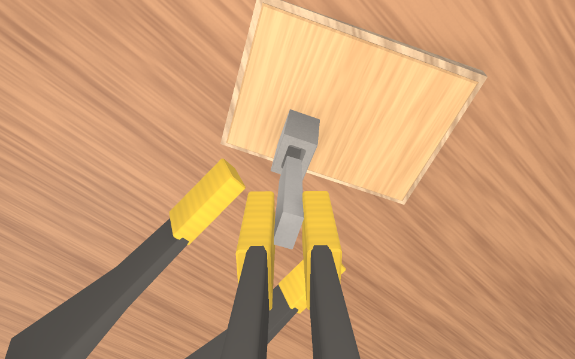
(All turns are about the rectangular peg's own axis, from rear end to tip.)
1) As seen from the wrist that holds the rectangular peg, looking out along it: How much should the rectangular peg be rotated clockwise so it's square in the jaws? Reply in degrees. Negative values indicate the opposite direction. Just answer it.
-18

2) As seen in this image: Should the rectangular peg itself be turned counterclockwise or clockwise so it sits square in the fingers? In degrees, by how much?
Counterclockwise, 18°
